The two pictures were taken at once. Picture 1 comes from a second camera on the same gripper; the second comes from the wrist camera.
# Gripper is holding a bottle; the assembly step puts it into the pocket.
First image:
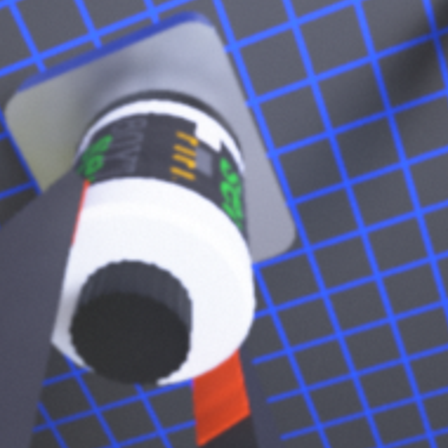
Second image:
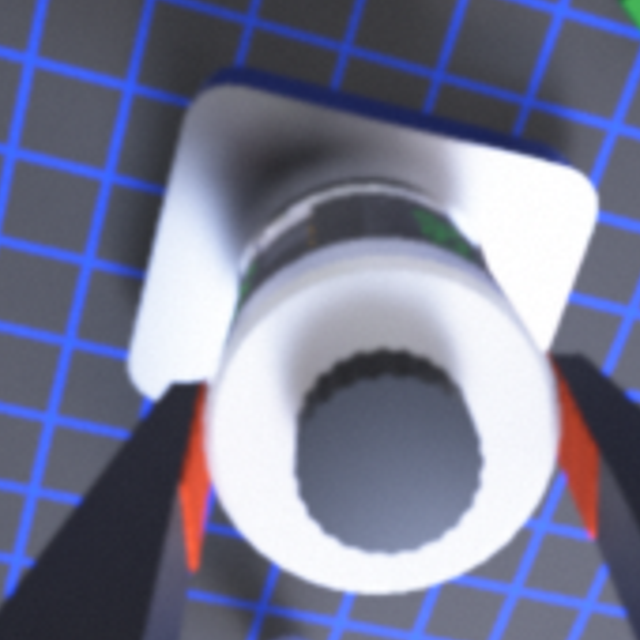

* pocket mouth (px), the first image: (158,170)
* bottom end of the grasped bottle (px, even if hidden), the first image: (159,175)
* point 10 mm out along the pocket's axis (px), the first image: (158,182)
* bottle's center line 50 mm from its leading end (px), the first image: (143,265)
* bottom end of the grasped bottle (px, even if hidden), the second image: (365,308)
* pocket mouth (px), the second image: (365,299)
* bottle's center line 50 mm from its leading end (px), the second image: (378,394)
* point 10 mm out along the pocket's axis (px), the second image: (368,318)
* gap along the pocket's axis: 5 mm
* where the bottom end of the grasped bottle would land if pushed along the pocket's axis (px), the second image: (364,300)
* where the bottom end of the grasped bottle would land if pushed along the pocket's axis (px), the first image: (159,170)
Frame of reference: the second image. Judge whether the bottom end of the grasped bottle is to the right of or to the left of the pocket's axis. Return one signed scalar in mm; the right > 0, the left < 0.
0
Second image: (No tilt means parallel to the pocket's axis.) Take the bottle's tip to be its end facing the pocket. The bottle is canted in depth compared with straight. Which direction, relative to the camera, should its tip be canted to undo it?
Toward the camera
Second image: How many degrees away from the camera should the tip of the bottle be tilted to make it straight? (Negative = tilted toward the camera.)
-8°
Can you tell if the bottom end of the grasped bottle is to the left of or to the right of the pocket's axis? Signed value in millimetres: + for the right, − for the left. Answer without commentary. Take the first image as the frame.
0
